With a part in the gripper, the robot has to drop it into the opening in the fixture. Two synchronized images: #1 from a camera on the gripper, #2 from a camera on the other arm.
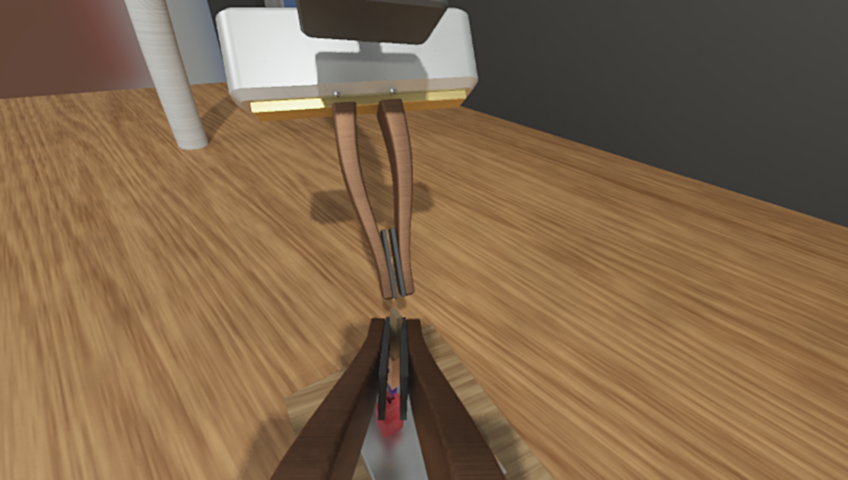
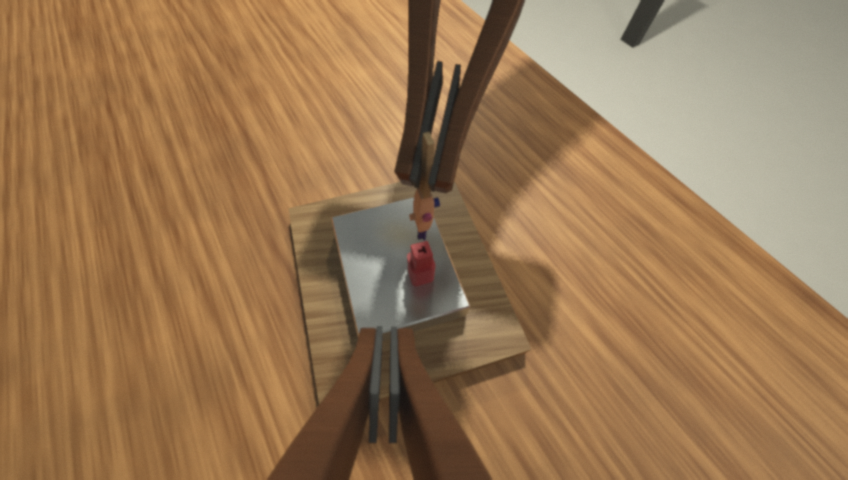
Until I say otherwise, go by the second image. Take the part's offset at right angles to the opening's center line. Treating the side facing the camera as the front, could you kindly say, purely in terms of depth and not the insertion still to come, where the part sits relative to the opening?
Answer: Behind it
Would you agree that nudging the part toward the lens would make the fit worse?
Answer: No
